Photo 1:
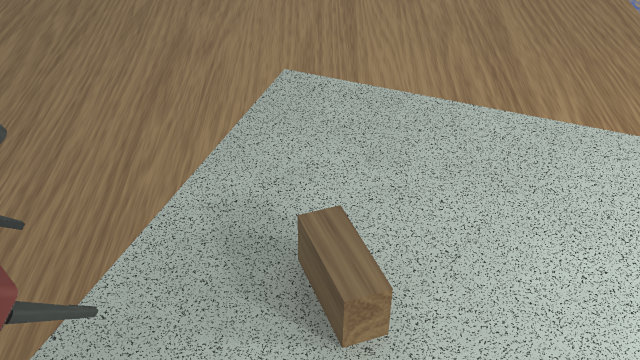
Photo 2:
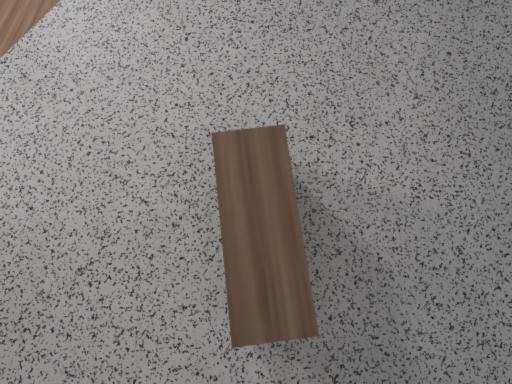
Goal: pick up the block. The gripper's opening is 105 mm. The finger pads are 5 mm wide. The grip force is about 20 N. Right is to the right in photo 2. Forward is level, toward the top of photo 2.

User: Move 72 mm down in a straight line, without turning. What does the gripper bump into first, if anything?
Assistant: Nothing
